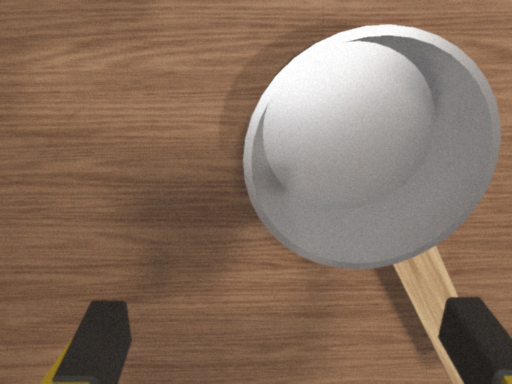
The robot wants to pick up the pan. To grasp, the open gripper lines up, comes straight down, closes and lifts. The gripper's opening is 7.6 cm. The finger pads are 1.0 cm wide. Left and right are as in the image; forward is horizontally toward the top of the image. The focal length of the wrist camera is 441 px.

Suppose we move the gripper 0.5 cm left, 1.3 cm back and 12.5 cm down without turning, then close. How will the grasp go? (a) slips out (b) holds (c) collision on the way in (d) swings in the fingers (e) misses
d
